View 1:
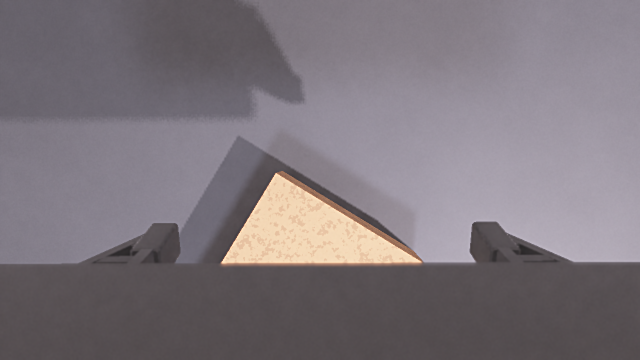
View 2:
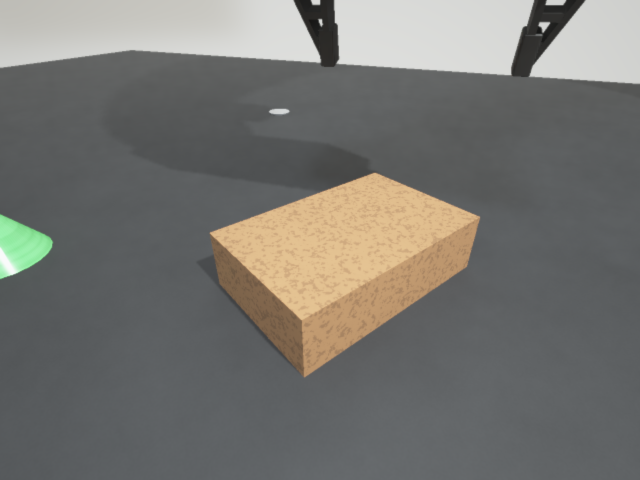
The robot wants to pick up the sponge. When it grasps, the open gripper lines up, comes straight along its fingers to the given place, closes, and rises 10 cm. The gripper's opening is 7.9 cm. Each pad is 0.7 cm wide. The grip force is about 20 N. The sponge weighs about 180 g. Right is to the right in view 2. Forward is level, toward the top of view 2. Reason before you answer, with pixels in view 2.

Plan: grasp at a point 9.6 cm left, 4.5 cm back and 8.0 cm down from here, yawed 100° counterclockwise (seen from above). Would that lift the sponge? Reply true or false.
Open fingertips: (177, 324) and (242, 223)
Their height above the table: 1.1 cm
Way in: clear.
The fingers overlap it by 2.1 cm from their tips.
They meet a corner or a slope.
That's too steep for friction to hold.
Answer: false
